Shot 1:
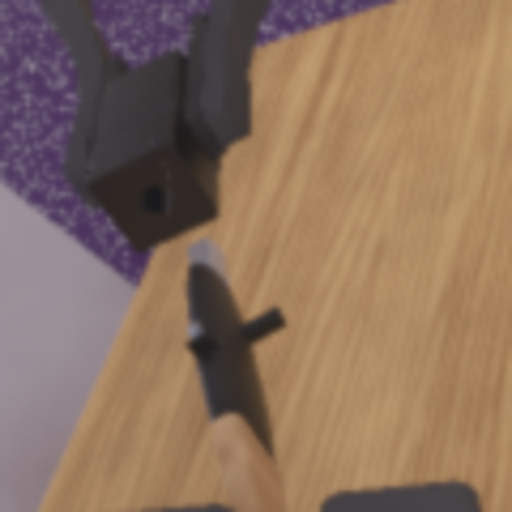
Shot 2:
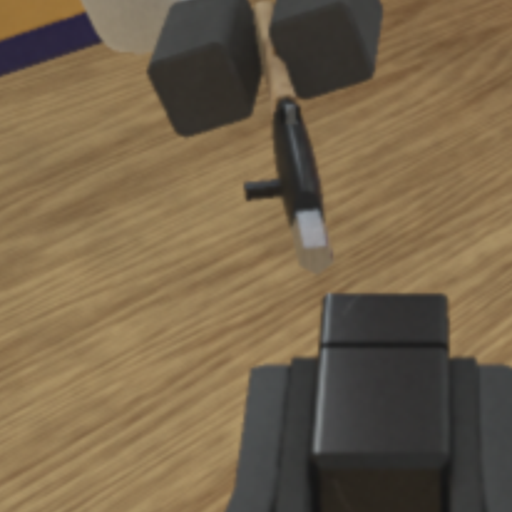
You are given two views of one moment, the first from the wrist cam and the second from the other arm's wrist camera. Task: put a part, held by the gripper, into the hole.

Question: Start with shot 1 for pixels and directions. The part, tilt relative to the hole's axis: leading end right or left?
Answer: left
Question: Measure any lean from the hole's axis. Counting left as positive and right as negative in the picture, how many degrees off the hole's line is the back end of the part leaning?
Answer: -8°
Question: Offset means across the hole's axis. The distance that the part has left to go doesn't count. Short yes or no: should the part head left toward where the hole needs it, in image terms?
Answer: Yes
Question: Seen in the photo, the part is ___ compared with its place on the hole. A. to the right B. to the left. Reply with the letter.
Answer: A
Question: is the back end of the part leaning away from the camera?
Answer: no
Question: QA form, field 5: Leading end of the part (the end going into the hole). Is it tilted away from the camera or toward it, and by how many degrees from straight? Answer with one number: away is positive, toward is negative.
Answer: 5°
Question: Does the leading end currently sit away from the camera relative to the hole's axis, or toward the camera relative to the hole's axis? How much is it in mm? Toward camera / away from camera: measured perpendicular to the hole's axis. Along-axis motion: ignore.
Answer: toward, 4.2 mm
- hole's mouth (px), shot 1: [153, 200]
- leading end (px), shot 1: [203, 252]
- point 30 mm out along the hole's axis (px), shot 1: [132, 401]
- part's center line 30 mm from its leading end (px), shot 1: [253, 482]
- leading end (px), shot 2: [316, 259]
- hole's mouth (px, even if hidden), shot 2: [386, 346]
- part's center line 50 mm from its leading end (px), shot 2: [268, 39]
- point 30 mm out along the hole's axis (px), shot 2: [391, 183]
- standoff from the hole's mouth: 14.3 mm
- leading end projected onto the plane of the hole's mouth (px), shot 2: [308, 342]
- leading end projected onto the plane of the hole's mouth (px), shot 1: [206, 171]
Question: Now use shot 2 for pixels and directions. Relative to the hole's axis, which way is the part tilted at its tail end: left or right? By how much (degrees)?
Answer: left, 9 degrees
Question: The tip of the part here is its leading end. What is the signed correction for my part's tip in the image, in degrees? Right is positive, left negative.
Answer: -9°
